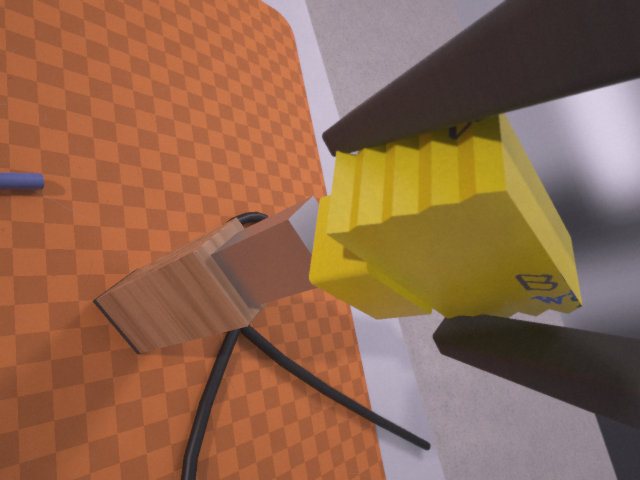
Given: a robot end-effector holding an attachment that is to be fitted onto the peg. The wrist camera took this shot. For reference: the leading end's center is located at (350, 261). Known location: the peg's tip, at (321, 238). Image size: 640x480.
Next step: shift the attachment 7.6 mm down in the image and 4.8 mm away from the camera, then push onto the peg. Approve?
Not yet. That move goes the wrong way. Tilt the attachment's tail end 5.3° up in the image, pivoting on its leading end. Turn it 33.6° clockwise, as seen from its tail end. Move the attachment 7.6 mm up in the image and 4.8 mm away from the camera. Then slide it straight on.
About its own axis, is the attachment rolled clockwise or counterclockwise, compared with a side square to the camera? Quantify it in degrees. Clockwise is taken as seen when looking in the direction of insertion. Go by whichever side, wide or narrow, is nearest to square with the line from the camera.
Clockwise, 29.5°
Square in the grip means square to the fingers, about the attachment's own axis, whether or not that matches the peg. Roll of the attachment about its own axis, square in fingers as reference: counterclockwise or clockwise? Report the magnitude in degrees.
Counterclockwise, 28.8°
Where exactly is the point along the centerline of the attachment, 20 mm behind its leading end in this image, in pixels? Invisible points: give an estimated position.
(429, 244)
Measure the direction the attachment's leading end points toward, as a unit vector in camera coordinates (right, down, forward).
[-0.77, 0.20, 0.60]
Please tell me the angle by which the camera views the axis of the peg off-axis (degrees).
51.9°
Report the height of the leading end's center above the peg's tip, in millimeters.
9.5 mm
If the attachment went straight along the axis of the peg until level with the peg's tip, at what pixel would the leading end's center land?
(320, 270)
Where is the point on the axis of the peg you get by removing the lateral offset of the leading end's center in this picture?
(350, 227)
